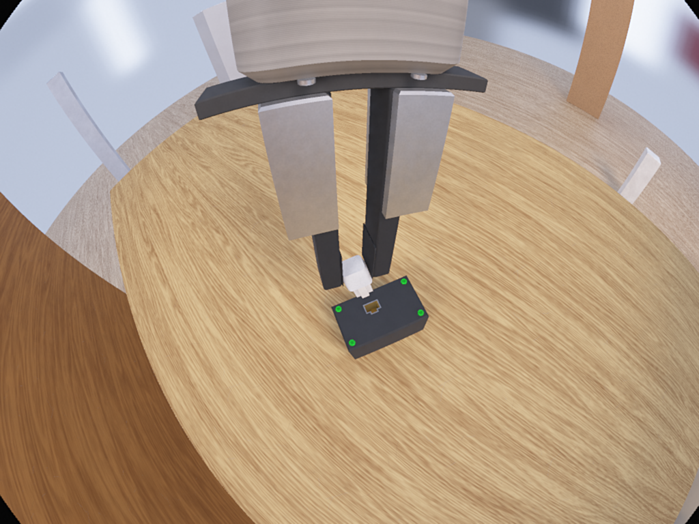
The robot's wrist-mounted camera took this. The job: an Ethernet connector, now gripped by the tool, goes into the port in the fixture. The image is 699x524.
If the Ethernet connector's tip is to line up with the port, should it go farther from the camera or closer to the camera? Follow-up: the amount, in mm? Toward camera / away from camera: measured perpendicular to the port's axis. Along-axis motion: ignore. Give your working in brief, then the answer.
Bottom at (363, 290), port at (372, 306)
Gap along the axis ≈ 43.6 mm
Pushed straight in, it lands at (368, 311)
Its miss has a component of 3.7 px closer to the camera
Scale that way ≈ 1.11 px/mm
Offset = 3.7 / 1.11 = 3.3 mm
=> Farther, 3.3 mm
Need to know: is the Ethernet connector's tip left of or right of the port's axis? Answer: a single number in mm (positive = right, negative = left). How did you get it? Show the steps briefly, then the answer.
Bottom at (363, 290), port at (372, 306)
Gap along the axis ≈ 43.6 mm
Pushed straight in, it lands at (368, 311)
Its miss has a component of 4.4 px left
Scale that way ≈ 1.19 px/mm
Offset = 4.4 / 1.19 = 3.7 mm
=> -3.7
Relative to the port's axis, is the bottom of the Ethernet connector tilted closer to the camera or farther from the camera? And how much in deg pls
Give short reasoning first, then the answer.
Bottom at (363, 290)
30 mm back along its center line: (352, 269)
If it were straight, that would be at (358, 269)
The difference has a component of 2.0 px farther from the camera
At about 1.49 px/mm, that's 2.0 / 1.49 = 1.3 mm
Its rear end leans asin(1.3 / 30) = 2° that way, so its bottom points closer to the camera
=> Closer, 2°
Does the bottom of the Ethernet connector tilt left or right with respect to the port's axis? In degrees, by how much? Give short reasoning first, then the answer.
Bottom at (363, 290)
30 mm back along its center line: (352, 269)
If it were straight, that would be at (358, 269)
The difference has a component of 5.7 px left
At about 1.7 px/mm, that's 5.7 / 1.7 = 3.4 mm
Its rear end leans asin(3.4 / 30) = 7° that way, so its bottom points right
=> Right, 7°
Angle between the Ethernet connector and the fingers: 15°
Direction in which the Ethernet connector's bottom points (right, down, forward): [0.25, 0.51, 0.83]
